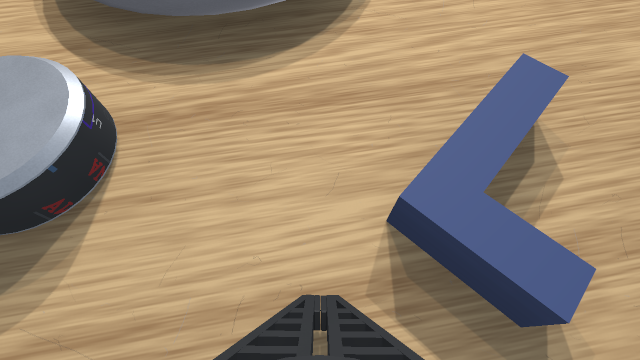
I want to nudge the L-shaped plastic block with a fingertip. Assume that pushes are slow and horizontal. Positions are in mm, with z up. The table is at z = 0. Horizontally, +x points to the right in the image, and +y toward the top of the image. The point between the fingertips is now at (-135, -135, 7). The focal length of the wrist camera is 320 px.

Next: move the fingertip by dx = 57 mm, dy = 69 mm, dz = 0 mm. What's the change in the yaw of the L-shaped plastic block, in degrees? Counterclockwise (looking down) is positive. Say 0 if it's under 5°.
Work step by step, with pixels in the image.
The push goes from (320, 303) to (433, 157).
In the image, it goes mostly up.
The center of mass is at (484, 177). Projected to the push's height, it's at (477, 184).
The push's line passes left of the center of mass.
Pushing up, left of the center of mass, turns it clockwise.
Answer: -19

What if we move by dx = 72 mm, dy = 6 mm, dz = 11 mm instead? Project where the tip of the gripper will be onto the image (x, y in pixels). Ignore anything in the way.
(507, 283)

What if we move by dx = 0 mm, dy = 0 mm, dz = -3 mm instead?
(320, 304)

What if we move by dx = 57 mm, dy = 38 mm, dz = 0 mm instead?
(443, 216)
